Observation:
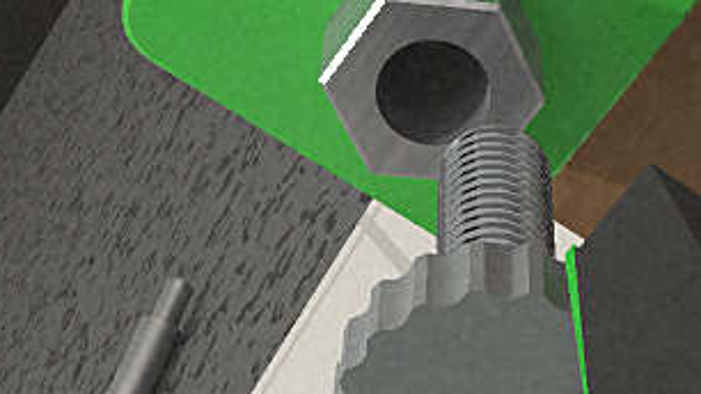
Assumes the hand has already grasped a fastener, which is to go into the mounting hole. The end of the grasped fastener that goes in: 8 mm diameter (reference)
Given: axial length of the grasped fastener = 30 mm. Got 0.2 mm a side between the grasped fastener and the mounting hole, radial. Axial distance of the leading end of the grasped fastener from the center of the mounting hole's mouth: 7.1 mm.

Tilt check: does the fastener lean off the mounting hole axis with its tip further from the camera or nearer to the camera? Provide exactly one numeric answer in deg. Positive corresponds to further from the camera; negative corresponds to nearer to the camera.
-1.8
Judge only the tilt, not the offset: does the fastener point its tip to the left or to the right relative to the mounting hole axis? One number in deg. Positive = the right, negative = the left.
1.1
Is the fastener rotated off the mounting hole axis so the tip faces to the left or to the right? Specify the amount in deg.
right, 1.1°
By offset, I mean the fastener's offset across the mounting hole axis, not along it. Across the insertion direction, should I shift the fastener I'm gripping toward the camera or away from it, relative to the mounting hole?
I should shift it toward the camera.
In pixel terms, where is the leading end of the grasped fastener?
(495, 172)
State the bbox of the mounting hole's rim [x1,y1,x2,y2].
[375, 39, 490, 145]
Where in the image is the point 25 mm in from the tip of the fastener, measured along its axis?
(496, 376)
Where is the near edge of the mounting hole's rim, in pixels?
(431, 39)
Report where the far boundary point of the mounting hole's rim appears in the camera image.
(434, 145)
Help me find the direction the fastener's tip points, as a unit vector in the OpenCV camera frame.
[-0.05, -0.61, 0.79]
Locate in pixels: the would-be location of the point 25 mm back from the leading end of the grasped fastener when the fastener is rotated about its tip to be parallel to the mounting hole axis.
(504, 365)
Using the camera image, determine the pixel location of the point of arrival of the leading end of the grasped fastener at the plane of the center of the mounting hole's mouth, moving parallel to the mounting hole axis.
(493, 127)
